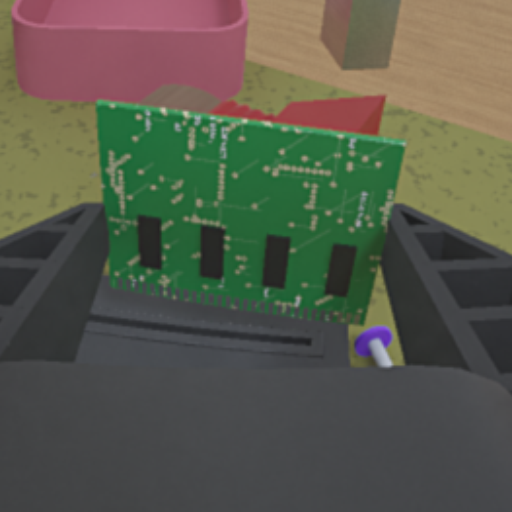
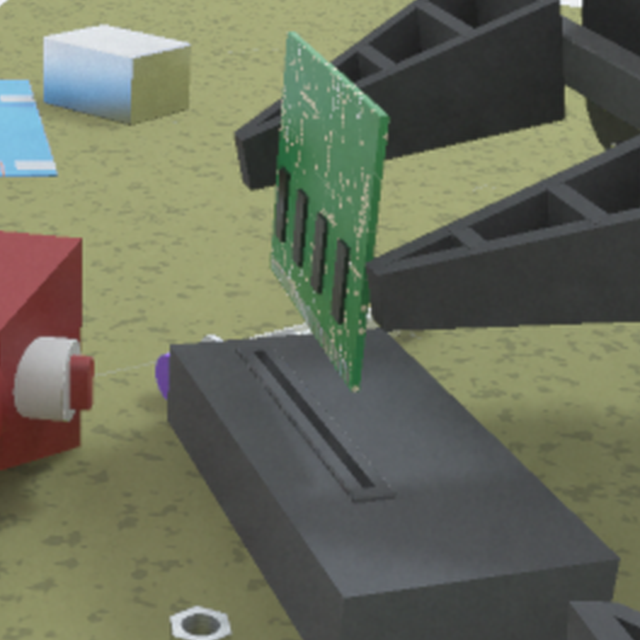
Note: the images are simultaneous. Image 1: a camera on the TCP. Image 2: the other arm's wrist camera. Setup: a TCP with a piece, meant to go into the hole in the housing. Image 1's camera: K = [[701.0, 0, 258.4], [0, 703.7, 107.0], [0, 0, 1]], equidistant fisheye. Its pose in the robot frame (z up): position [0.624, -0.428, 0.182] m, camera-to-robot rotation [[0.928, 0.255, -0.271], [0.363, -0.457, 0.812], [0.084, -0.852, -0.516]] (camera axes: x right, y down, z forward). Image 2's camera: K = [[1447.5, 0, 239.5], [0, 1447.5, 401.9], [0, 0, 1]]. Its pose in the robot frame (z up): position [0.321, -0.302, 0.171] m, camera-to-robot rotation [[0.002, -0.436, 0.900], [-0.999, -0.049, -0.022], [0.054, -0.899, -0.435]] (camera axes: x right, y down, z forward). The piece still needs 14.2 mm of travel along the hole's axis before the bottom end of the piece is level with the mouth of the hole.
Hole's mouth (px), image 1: [191, 330]
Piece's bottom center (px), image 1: [235, 306]
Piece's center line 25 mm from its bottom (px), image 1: [240, 226]
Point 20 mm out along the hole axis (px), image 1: [193, 275]
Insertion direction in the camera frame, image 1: [-0.08, 0.85, 0.52]
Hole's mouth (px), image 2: [308, 413]
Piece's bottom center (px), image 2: [310, 324]
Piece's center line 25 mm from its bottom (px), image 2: [321, 205]
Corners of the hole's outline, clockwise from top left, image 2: [252, 351], [264, 350], [376, 486], [363, 488]
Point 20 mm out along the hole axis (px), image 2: [316, 319]
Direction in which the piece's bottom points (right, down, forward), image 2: [-0.06, 0.89, 0.45]
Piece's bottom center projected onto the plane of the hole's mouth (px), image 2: [305, 389]
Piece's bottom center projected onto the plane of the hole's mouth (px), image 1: [232, 344]
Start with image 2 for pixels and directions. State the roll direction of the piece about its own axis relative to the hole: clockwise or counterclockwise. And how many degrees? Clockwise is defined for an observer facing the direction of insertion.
5° clockwise
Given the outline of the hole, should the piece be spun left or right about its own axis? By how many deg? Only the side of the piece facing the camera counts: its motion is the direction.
5° right
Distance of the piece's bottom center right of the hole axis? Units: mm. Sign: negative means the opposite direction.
-1.1
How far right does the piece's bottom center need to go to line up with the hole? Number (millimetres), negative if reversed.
+1.1
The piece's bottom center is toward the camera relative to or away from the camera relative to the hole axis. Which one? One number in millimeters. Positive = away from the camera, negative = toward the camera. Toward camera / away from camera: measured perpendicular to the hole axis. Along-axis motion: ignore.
+11.0
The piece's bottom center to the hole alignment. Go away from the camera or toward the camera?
Toward
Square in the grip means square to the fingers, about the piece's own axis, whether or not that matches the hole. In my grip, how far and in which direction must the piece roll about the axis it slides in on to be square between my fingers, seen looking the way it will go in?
8° counterclockwise
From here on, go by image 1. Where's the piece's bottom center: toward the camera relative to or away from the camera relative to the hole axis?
Toward
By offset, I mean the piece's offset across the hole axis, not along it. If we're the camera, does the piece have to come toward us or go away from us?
away from us
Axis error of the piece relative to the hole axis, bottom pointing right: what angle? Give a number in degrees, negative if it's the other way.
+1
